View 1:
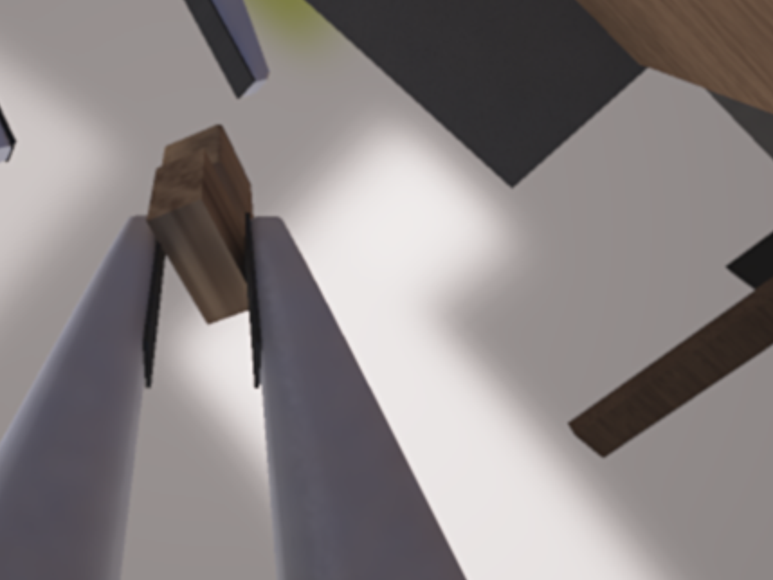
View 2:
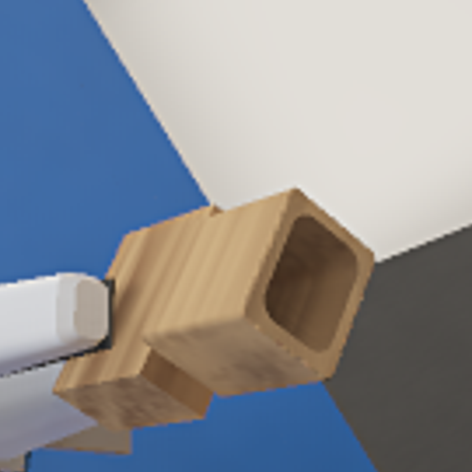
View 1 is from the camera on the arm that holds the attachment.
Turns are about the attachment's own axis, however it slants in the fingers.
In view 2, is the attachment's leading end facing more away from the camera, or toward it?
toward
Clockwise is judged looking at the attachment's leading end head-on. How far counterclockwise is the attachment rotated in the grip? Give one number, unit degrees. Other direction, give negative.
-25
